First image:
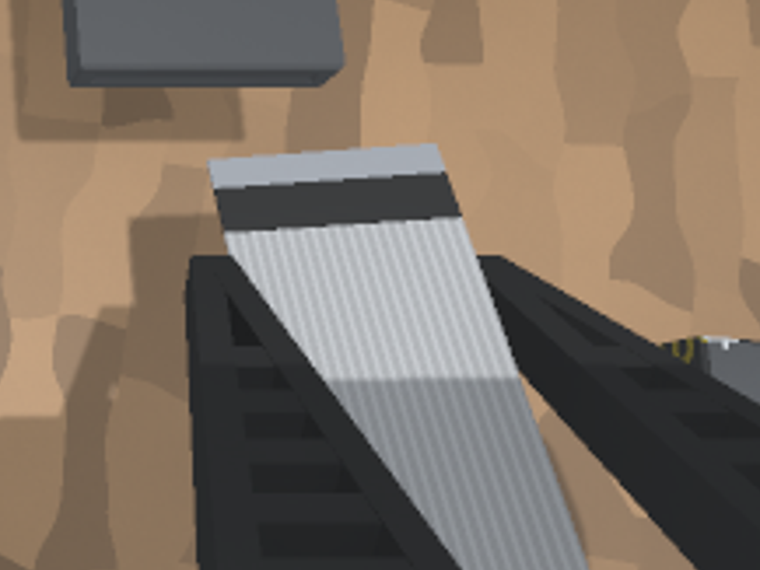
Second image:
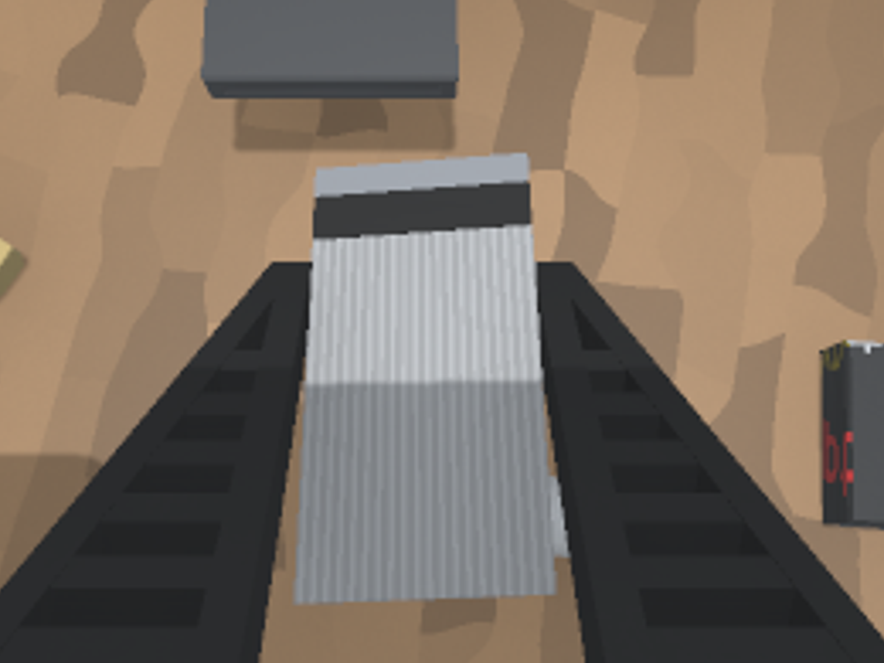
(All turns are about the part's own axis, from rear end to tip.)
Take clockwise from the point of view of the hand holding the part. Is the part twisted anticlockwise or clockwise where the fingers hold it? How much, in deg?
Anticlockwise, 7°
